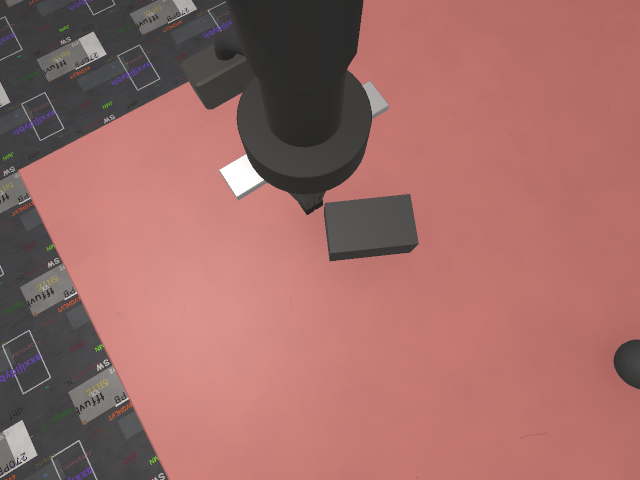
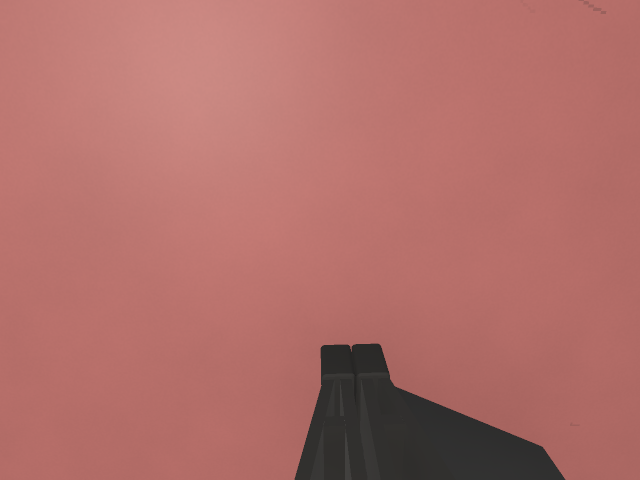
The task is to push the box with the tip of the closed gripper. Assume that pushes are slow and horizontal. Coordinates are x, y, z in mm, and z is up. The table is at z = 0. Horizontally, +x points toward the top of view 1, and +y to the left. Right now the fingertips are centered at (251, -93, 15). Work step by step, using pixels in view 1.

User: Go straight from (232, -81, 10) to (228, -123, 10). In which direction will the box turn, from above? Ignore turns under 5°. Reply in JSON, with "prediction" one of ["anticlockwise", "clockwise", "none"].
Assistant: Center of mass: (368, 228)
Path: (295, 224) to (343, 228)
Looking along the push, its line passes 1 mm left of the center of mass.
That leaves almost no lever to turn it.
Answer: {"prediction": "none"}
